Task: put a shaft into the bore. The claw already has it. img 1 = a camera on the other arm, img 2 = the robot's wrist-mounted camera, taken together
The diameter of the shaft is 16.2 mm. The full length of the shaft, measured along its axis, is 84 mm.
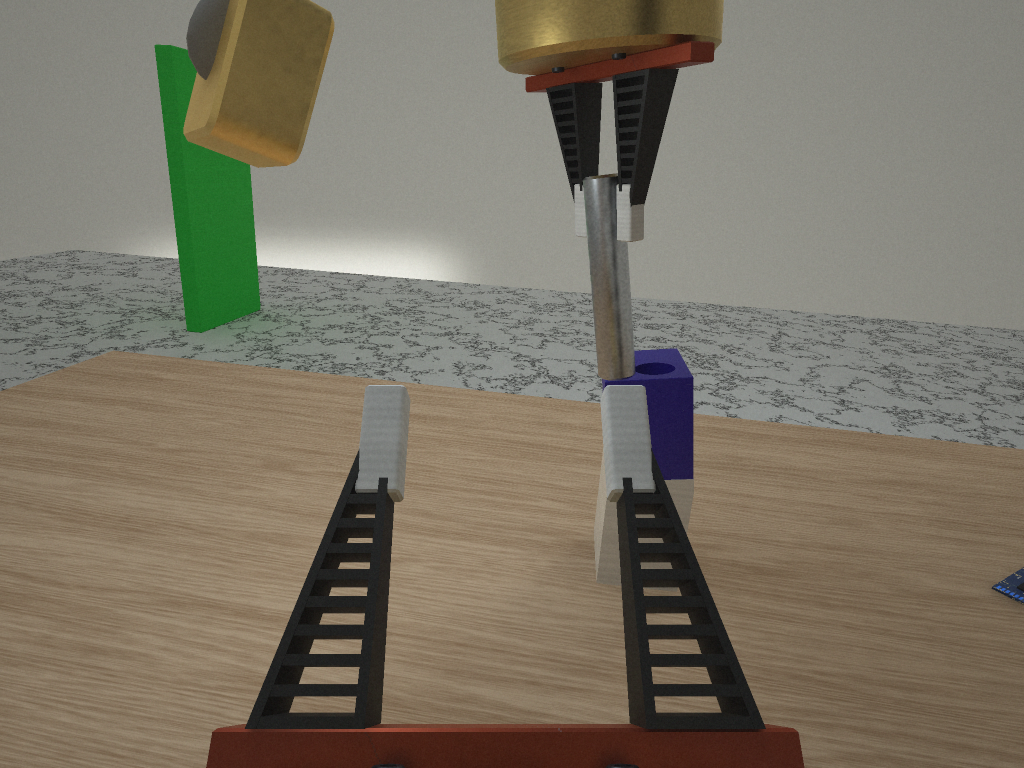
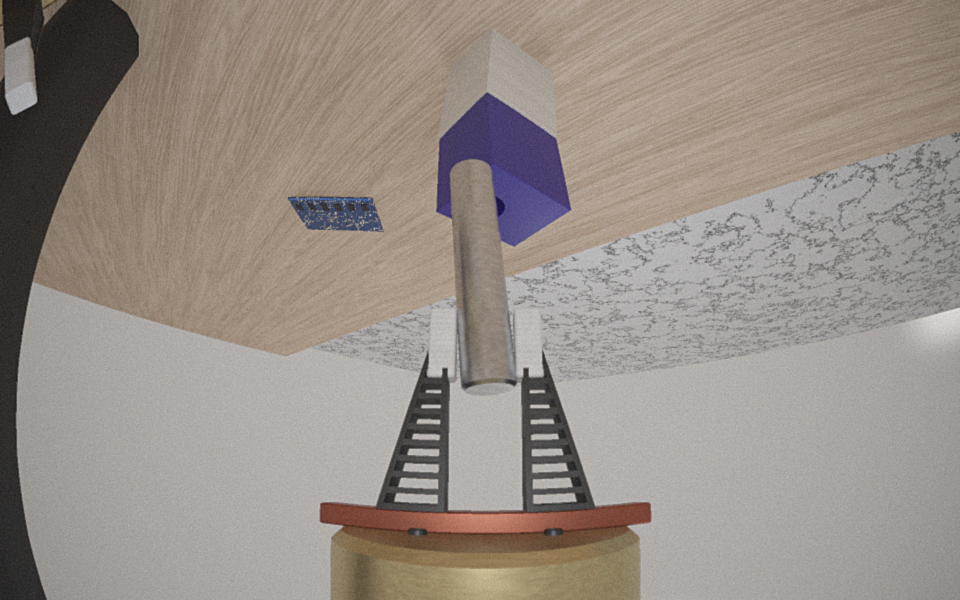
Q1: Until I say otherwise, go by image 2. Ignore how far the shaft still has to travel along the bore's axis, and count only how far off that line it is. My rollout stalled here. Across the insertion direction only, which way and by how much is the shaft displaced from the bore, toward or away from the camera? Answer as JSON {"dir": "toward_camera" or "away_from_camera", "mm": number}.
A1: {"dir": "toward_camera", "mm": 28}
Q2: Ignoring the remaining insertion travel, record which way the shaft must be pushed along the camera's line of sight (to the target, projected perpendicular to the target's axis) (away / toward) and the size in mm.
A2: Away, 28 mm
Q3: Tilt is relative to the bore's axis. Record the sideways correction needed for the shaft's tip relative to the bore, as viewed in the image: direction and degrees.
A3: Right, 2°
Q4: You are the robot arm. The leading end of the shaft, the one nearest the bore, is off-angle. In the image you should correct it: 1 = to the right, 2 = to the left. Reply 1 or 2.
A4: 1
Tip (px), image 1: (617, 375)
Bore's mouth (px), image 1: (654, 368)
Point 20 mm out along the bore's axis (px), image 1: (653, 326)
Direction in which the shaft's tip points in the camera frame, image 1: [0.12, 0.95, 0.29]
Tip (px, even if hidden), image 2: (471, 172)
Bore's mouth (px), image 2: (484, 208)
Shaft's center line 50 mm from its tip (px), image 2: (480, 285)
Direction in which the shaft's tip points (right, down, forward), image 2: [-0.08, -0.90, 0.43]
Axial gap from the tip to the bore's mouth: 5 mm
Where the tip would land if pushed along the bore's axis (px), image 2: (470, 163)
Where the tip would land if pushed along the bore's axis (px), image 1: (617, 385)
